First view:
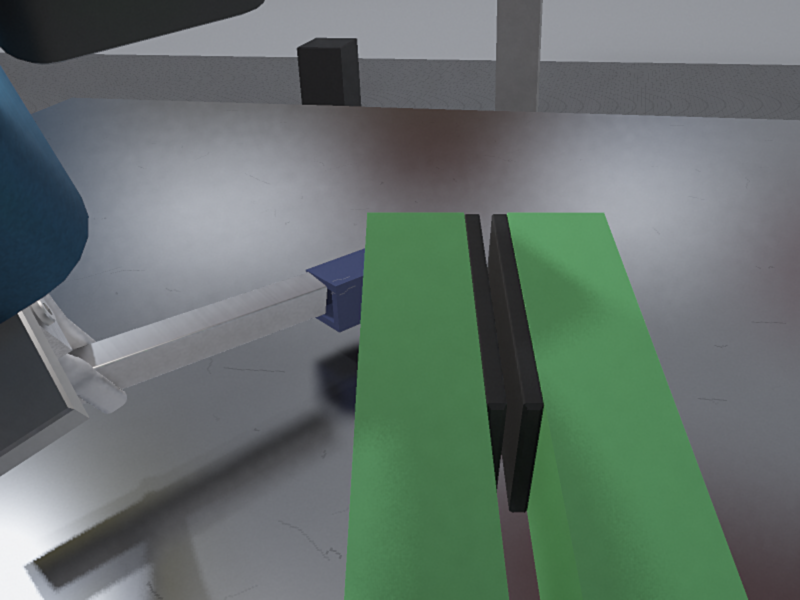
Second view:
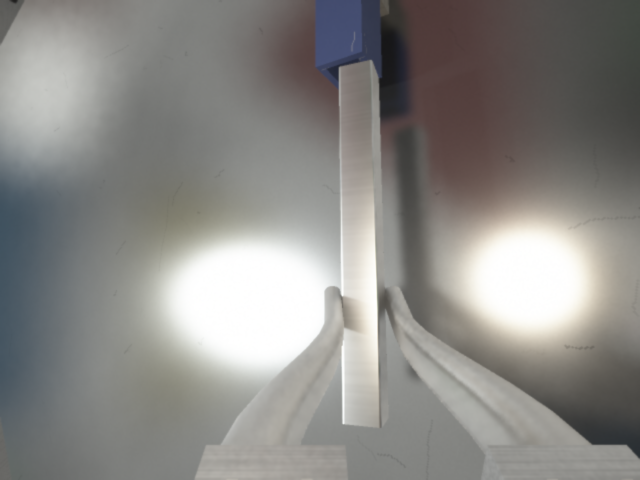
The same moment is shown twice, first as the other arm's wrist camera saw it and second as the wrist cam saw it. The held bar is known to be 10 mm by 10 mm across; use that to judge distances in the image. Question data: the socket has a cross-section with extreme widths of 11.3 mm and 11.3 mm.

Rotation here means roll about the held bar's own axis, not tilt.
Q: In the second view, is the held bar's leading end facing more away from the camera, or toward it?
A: Away

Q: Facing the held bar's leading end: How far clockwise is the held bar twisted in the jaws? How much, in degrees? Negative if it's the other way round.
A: 20

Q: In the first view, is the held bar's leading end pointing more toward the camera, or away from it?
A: Away
